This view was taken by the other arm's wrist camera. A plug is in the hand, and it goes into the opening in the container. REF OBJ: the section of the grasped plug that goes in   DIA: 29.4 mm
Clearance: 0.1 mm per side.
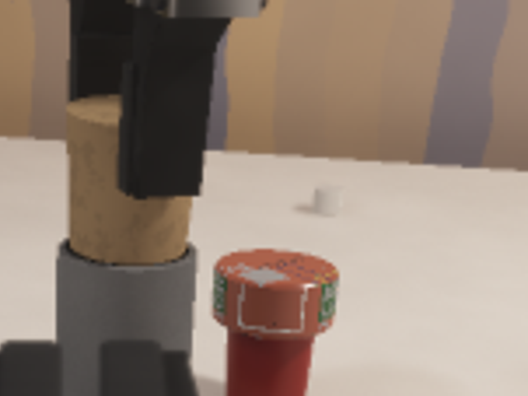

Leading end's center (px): (127,244)
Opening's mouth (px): (127,247)
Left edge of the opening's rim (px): (65,245)
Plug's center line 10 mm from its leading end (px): (129,203)
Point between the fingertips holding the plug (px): (130,166)
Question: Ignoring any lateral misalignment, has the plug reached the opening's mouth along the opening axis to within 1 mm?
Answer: Yes
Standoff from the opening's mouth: 0.9 mm
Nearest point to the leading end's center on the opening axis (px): (127,244)
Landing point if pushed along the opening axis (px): (127,247)
